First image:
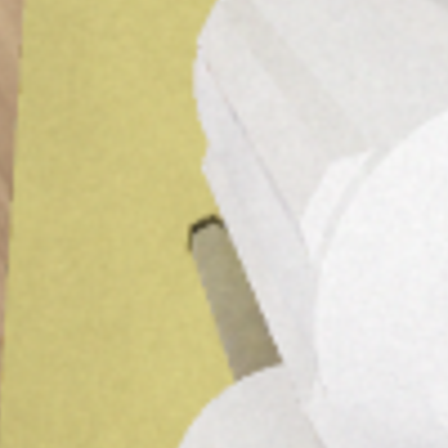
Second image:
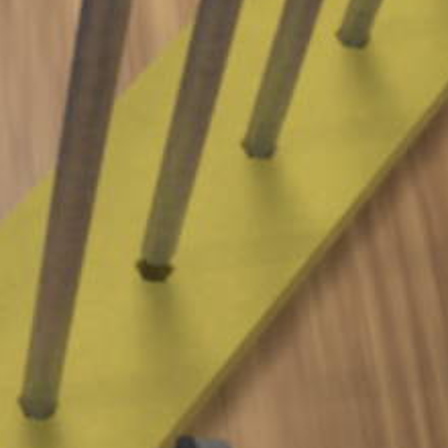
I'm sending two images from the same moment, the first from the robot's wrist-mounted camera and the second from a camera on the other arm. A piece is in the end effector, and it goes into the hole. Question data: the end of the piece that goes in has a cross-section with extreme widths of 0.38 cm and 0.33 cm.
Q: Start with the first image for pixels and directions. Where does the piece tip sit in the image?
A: (212, 244)
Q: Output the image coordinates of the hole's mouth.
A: (211, 239)
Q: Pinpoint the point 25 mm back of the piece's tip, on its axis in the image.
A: (237, 311)
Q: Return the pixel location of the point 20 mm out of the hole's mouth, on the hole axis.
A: (230, 290)
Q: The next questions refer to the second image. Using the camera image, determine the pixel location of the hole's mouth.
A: (154, 267)
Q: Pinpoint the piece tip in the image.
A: (157, 253)
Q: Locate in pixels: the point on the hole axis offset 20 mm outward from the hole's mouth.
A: (186, 139)
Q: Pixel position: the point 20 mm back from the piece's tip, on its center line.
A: (190, 123)
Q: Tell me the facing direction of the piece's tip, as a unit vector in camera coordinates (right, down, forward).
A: [-0.03, 0.50, 0.86]
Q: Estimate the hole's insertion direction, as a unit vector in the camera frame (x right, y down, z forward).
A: [-0.03, 0.50, 0.86]
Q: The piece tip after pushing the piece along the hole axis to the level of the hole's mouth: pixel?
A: (154, 267)
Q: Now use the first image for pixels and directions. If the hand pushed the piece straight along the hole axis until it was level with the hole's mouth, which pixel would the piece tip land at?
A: (210, 239)
